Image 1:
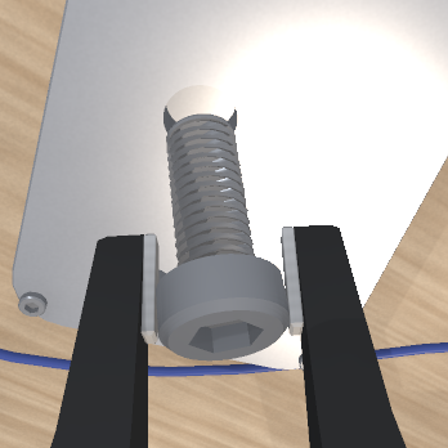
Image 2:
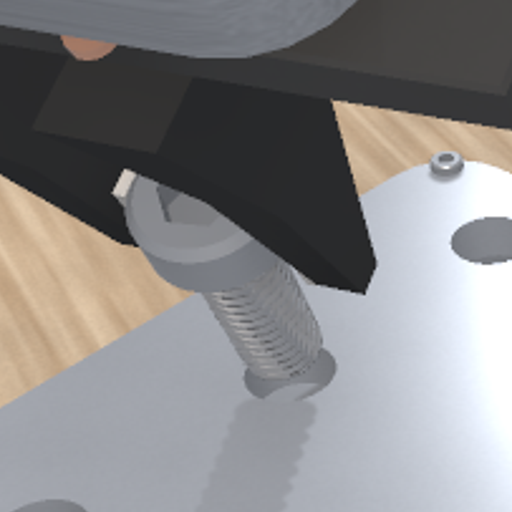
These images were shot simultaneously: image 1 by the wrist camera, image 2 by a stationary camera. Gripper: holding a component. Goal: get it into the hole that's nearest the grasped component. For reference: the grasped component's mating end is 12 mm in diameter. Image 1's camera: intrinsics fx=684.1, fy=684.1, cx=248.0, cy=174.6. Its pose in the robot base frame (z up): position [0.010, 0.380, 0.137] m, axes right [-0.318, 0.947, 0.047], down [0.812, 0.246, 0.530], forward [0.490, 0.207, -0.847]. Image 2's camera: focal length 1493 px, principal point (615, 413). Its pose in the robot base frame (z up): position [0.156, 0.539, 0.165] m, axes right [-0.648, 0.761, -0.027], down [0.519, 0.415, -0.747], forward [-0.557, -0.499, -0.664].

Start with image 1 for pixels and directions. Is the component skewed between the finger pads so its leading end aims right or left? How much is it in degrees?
5° left
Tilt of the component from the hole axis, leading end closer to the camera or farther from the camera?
Closer
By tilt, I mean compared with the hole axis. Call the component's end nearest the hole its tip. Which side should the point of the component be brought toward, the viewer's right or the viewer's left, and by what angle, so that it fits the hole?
The viewer's right, 7°
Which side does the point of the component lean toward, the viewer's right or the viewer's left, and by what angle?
The viewer's left, 7°
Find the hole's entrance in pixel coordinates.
(200, 119)
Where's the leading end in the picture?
(200, 135)
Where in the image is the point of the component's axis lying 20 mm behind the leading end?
(212, 233)
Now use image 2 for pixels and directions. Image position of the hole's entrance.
(290, 371)
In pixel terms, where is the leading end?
(282, 346)
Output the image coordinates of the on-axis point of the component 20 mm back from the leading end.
(241, 269)
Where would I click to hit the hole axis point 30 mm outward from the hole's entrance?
(250, 195)
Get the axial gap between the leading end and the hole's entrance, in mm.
5
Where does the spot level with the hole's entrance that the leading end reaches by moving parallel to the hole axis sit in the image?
(288, 373)
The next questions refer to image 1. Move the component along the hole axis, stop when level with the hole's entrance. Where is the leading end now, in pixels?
(200, 121)
